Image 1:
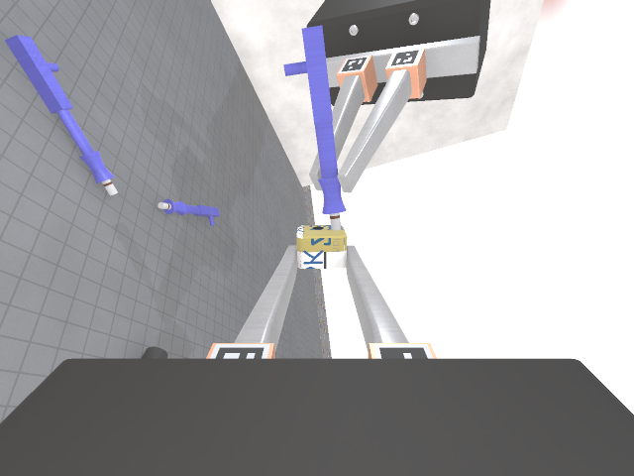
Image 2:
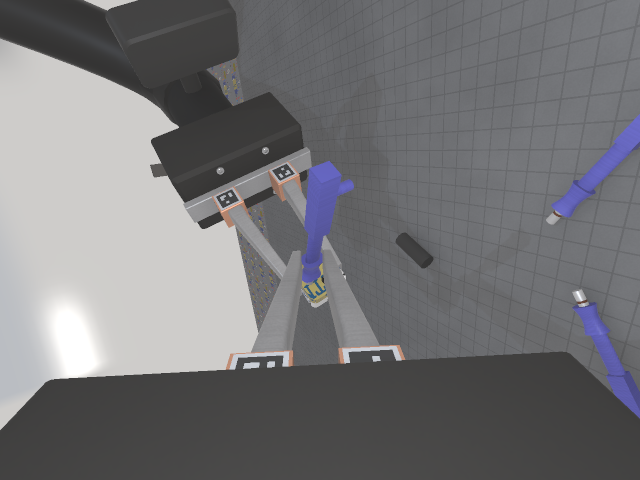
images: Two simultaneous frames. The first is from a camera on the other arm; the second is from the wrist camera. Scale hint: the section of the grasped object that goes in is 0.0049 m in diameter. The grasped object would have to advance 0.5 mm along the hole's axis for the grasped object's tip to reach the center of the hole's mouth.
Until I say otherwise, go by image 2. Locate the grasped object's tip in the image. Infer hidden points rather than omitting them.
(309, 281)

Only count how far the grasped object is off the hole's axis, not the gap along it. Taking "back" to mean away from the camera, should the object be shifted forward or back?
back

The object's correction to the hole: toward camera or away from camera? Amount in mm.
Away from camera, 1.3 mm.

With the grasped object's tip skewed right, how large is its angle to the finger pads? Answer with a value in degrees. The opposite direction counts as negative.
-5.4

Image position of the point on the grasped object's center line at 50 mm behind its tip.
(316, 229)

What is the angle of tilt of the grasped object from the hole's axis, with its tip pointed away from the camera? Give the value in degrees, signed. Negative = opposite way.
-5.8

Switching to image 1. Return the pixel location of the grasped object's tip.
(336, 229)

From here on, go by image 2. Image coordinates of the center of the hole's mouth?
(326, 279)

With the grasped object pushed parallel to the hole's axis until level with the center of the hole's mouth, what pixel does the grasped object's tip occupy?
(309, 281)

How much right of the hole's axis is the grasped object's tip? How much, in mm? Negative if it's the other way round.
-9.9

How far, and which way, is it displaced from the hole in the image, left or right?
9.9 mm left

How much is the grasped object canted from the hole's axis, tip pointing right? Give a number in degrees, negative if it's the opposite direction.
-5.1

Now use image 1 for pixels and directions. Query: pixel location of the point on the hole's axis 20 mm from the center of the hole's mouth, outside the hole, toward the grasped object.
(317, 188)

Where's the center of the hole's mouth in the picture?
(318, 228)

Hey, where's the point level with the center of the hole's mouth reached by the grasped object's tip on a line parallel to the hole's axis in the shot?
(336, 230)

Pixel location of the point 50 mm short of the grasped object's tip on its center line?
(323, 120)

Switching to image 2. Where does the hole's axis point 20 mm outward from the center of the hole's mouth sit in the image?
(327, 265)
